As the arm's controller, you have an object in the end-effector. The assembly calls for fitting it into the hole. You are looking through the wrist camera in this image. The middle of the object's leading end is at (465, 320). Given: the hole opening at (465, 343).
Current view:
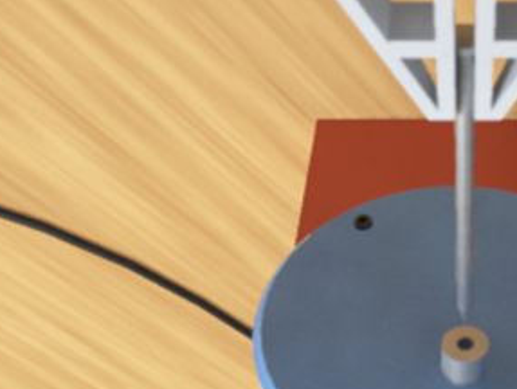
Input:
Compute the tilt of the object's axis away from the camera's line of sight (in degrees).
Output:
41
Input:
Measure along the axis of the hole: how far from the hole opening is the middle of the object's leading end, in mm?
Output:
6.5 mm
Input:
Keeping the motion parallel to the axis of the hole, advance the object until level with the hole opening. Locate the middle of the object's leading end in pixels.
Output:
(465, 344)
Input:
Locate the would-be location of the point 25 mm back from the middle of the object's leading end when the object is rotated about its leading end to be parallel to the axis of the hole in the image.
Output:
(465, 213)
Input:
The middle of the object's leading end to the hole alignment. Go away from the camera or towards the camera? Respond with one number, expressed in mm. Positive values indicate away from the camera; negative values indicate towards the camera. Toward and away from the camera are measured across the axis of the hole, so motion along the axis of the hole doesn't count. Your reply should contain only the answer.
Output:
0.2
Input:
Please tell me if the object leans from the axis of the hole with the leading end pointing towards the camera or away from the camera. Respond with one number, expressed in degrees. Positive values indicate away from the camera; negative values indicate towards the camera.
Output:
0
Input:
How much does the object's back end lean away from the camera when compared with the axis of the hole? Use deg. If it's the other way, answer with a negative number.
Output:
0
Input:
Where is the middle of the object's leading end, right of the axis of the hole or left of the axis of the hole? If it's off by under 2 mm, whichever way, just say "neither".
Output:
neither
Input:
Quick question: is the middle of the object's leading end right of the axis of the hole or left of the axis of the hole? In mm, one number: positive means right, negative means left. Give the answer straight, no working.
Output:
0.0
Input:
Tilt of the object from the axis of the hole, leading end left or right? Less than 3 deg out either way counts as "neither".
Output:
neither
